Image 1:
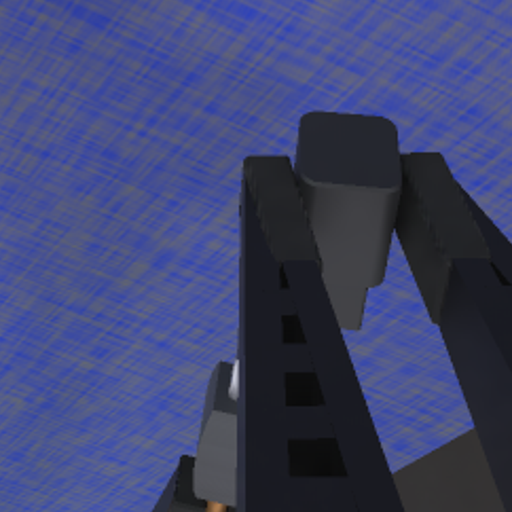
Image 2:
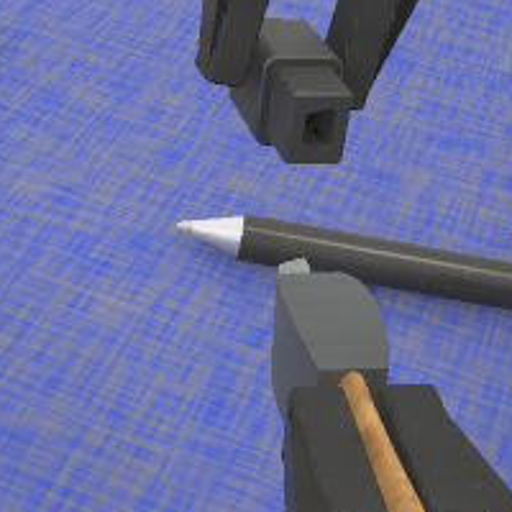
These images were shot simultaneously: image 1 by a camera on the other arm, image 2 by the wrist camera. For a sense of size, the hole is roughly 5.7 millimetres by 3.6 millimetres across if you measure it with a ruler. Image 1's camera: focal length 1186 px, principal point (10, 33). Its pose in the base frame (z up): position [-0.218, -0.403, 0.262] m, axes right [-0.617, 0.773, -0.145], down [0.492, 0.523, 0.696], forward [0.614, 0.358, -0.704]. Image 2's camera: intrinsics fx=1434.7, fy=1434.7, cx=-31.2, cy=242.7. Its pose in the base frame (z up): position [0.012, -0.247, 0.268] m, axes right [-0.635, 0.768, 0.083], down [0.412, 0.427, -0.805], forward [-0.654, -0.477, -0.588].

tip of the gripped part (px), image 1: (247, 352)
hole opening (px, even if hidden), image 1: (326, 298)
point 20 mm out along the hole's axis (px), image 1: (310, 403)
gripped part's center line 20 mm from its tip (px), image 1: (228, 443)
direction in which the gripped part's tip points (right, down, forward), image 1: [0.03, -0.83, -0.56]
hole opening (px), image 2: (318, 129)
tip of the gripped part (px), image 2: (290, 277)
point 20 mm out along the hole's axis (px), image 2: (368, 199)
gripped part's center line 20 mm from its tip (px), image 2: (330, 366)
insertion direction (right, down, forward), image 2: [-0.07, -0.46, 0.88]
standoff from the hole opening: 22.0 mm
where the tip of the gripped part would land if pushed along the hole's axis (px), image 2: (244, 193)
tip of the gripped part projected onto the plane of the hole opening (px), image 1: (258, 239)
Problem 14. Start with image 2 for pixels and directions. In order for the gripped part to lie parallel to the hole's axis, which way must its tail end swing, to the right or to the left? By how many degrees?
right, 4 degrees
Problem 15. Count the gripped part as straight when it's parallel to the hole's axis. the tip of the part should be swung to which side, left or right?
left
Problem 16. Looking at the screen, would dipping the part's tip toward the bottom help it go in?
No
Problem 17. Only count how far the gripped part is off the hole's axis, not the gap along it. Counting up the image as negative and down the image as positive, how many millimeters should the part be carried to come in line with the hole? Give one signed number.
-8.5 mm
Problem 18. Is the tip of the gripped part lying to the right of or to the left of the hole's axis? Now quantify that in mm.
left, 8.6 mm
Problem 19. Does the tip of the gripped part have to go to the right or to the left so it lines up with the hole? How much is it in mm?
right, 8.6 mm
